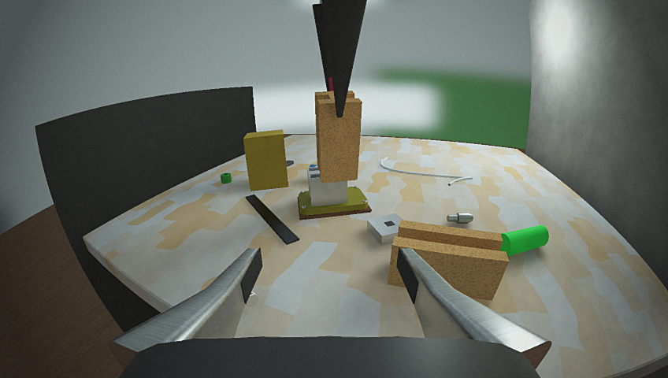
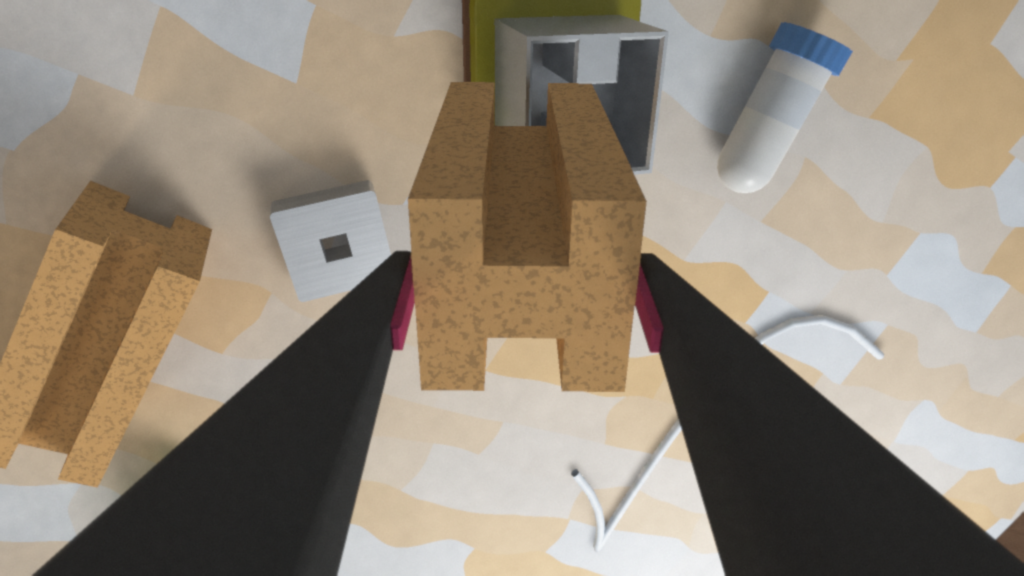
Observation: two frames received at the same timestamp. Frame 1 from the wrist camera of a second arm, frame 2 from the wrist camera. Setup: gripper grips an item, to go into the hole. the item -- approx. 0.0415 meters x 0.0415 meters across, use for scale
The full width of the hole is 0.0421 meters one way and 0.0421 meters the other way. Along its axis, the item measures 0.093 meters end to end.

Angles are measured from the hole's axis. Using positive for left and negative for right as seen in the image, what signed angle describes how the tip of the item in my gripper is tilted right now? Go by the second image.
-16.1°
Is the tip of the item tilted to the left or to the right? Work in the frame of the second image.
The tip is tilted to the right.
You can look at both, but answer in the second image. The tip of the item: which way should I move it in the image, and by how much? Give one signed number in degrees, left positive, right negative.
16.1°
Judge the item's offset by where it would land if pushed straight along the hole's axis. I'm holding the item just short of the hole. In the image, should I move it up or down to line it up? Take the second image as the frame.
up
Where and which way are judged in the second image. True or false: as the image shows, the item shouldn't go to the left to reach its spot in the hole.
True
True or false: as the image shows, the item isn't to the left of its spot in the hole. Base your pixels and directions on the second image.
False
